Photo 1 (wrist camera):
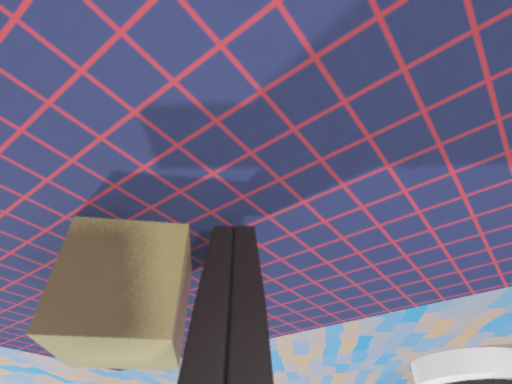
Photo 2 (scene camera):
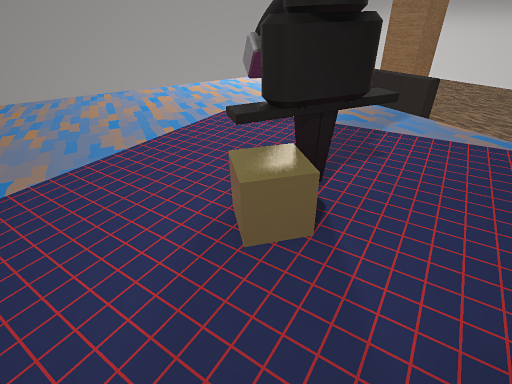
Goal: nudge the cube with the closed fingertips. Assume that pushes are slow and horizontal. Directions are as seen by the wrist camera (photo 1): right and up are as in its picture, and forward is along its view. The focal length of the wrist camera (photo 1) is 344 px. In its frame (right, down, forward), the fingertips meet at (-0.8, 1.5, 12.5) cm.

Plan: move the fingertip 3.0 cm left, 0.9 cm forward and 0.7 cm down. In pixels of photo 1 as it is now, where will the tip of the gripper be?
(160, 248)

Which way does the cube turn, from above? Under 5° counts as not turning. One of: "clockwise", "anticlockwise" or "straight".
anticlockwise
